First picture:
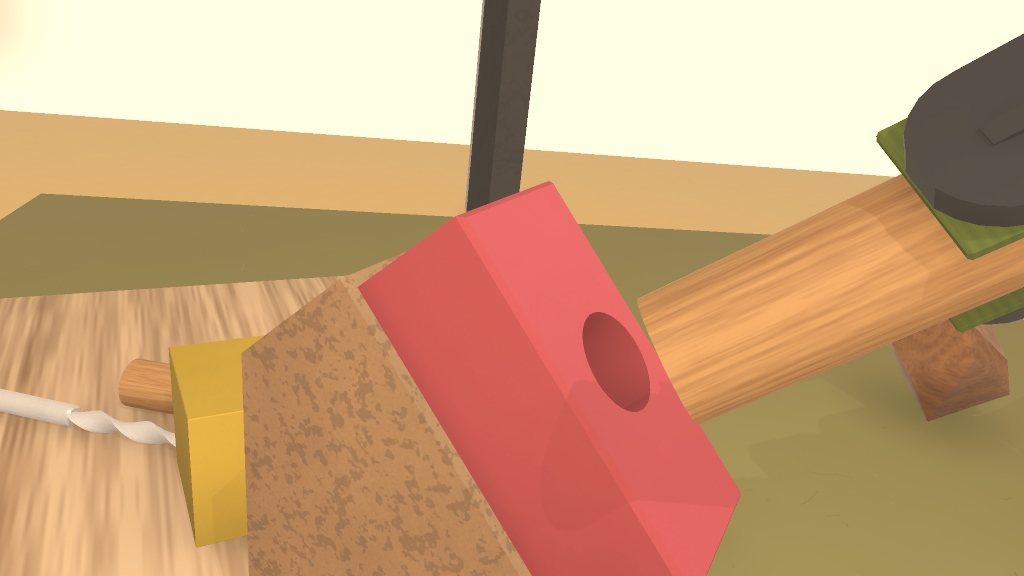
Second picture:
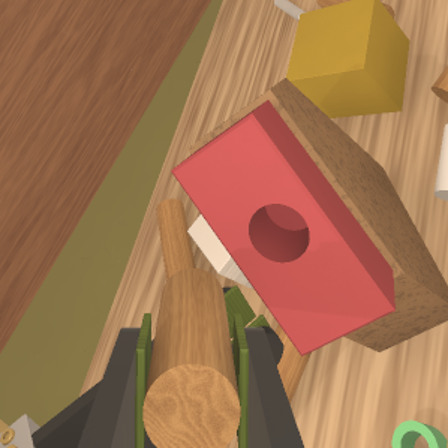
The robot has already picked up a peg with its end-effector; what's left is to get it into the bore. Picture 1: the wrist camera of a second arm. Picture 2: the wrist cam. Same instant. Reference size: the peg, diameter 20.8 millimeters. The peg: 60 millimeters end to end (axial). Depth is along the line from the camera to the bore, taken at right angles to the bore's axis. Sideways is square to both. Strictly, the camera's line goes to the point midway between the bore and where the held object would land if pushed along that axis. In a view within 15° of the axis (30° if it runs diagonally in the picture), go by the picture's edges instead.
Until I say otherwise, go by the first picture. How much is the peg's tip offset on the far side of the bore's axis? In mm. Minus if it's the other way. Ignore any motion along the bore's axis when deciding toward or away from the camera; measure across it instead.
-28
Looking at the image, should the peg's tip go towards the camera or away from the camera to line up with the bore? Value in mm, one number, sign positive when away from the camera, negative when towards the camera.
28
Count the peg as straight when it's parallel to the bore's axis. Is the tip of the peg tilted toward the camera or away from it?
toward
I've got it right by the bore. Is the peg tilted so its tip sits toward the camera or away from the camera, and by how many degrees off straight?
Tip toward the camera, 21°
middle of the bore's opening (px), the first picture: (617, 360)
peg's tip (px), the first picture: (667, 360)
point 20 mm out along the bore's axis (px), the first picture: (702, 320)
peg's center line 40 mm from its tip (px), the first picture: (930, 242)
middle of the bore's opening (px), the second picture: (278, 233)
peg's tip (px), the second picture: (192, 299)
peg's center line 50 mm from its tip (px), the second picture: (191, 387)
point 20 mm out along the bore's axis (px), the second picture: (267, 258)
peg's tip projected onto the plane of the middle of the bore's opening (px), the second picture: (214, 266)
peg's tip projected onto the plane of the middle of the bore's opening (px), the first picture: (552, 413)
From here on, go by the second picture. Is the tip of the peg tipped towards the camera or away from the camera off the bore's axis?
away
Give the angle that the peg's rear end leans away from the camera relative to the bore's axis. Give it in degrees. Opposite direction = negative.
-17
